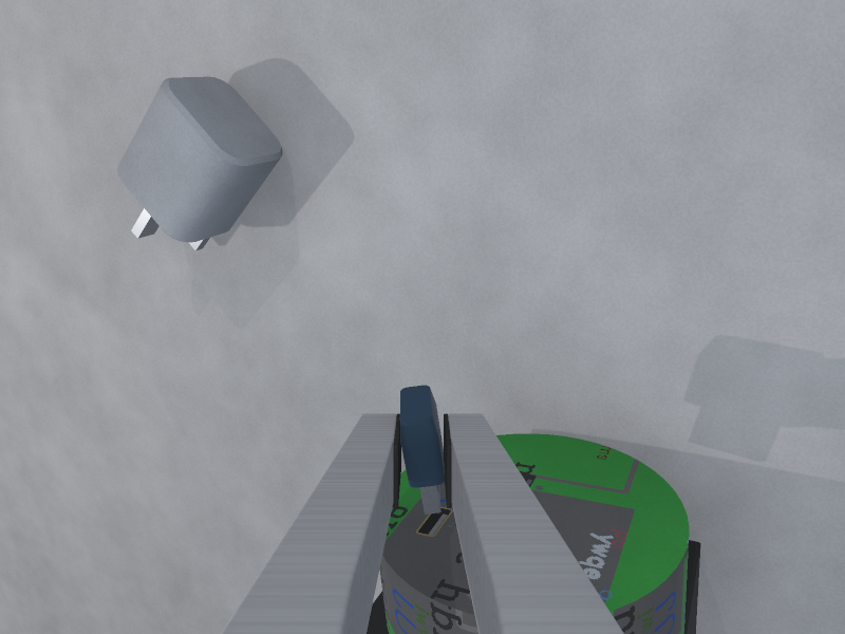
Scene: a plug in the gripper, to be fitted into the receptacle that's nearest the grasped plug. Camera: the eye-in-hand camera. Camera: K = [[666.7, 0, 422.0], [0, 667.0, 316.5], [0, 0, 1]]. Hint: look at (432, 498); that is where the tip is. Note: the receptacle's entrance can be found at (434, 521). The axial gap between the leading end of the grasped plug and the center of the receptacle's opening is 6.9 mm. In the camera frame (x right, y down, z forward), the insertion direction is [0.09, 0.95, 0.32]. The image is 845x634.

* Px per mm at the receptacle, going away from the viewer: 2.2
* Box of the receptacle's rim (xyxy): [417, 507, 451, 535]
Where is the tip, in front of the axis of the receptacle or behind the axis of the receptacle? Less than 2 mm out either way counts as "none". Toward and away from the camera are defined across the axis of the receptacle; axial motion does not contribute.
none
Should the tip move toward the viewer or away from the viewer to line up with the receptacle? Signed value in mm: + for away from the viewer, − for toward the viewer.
-0.7
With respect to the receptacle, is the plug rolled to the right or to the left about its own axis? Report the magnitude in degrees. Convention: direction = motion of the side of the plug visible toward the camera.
Right, 27 degrees
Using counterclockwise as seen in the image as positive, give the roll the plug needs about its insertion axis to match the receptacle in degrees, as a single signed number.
-27
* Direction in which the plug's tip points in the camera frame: [0.14, 0.87, 0.47]
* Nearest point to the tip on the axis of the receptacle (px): (432, 499)
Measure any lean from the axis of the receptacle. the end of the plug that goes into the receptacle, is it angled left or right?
right
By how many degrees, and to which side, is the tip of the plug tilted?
3° to the right
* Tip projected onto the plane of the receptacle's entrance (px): (434, 519)
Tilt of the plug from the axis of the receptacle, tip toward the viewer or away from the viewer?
Away
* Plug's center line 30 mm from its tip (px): (416, 410)
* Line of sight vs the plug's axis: 47 degrees
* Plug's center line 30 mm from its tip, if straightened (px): (423, 399)
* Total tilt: 10 degrees
